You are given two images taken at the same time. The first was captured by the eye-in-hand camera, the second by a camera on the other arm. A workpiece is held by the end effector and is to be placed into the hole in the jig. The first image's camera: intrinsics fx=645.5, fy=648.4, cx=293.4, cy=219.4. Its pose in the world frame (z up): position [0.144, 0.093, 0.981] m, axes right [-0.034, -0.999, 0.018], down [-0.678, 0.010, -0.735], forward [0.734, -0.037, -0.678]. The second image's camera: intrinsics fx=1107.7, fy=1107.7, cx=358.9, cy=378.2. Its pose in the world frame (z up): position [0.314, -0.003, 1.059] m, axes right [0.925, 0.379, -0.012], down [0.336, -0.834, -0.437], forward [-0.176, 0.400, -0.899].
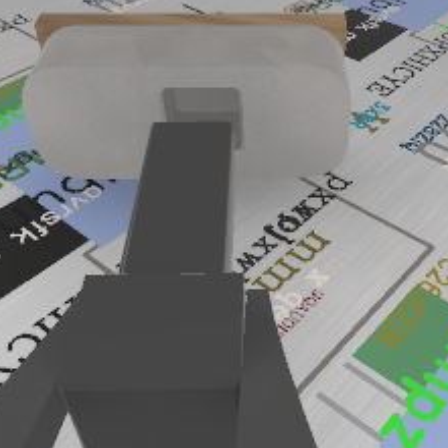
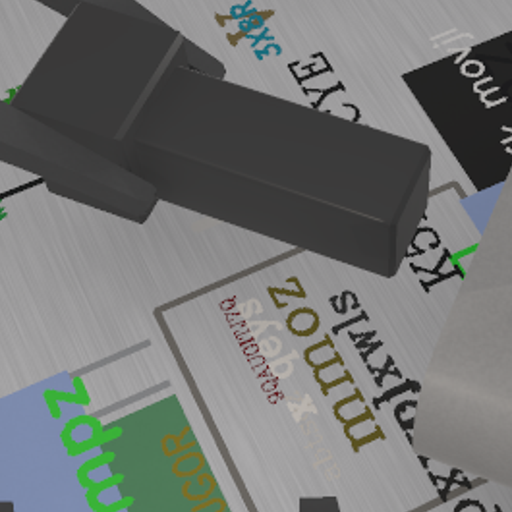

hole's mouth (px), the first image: (203, 122)
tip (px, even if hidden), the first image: (195, 152)
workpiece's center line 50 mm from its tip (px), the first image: (175, 307)
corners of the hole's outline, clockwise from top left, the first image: (161, 90), (238, 89), (241, 152), (169, 152)
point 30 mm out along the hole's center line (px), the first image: (194, 194)
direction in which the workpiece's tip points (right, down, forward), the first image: [-0.03, -0.68, 0.73]
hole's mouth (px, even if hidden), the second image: (489, 249)
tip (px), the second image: (413, 214)
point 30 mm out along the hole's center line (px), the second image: (343, 200)
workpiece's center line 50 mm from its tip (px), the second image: (178, 136)
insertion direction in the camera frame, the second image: [0.93, 0.34, -0.18]
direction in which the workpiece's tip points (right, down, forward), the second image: [0.93, 0.34, -0.18]
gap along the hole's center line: 16 mm
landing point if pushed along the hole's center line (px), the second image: (491, 241)
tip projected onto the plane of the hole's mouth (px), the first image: (200, 116)
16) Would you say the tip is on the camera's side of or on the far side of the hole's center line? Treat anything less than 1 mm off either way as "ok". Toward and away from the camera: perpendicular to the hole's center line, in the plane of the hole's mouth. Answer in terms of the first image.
camera's side
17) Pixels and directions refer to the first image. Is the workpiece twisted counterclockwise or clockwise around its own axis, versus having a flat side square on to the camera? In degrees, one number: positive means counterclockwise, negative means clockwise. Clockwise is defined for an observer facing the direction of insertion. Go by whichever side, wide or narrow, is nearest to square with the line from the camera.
11
